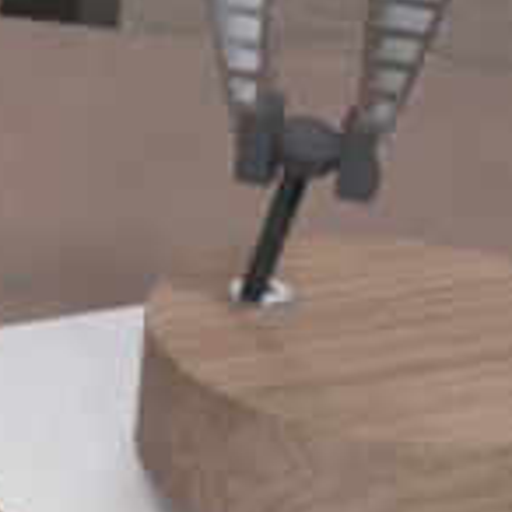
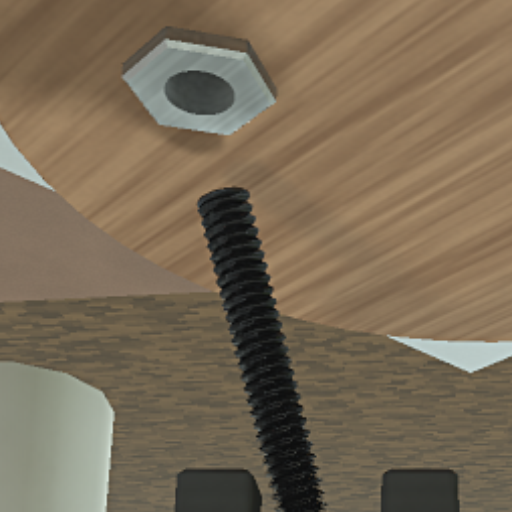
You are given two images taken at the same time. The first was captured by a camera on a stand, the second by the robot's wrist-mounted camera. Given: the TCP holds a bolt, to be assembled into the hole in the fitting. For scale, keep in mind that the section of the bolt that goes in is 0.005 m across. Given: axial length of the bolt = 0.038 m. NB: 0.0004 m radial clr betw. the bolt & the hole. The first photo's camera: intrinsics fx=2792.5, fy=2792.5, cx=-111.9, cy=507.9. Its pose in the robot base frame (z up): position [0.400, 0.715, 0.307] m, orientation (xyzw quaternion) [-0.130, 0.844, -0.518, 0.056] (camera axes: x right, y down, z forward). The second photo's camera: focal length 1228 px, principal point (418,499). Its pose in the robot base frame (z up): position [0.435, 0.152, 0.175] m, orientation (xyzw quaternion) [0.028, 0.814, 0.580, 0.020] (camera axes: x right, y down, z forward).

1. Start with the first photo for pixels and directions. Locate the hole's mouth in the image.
(260,288)

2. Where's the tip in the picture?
(250,295)

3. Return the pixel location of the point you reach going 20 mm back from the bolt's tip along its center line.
(281,213)

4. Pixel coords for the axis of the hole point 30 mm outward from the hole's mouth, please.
(277,134)

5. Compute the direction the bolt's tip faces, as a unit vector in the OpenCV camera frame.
[-0.18, 0.67, 0.72]

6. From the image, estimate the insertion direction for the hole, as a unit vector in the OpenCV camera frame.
[-0.04, 0.89, 0.46]

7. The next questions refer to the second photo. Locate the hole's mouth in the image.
(199,93)

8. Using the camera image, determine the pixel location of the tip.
(222,196)

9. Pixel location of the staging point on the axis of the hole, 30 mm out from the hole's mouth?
(176,429)

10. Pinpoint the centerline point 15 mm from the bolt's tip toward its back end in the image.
(262,355)

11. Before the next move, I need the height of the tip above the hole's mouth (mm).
2.8

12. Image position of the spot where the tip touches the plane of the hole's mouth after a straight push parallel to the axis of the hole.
(224,169)

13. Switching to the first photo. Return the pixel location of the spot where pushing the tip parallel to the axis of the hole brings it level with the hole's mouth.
(248,310)

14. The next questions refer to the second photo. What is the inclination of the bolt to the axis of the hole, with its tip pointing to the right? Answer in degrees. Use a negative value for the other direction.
-17

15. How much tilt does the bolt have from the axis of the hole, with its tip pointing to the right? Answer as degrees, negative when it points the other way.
-17

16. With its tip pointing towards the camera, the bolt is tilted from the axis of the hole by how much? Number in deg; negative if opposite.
13

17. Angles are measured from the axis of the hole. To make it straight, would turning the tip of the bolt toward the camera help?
No

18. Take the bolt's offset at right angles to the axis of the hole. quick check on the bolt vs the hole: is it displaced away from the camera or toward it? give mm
away from the camera, 10.6 mm

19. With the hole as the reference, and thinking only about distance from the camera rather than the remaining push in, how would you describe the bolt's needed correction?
Closer to the camera
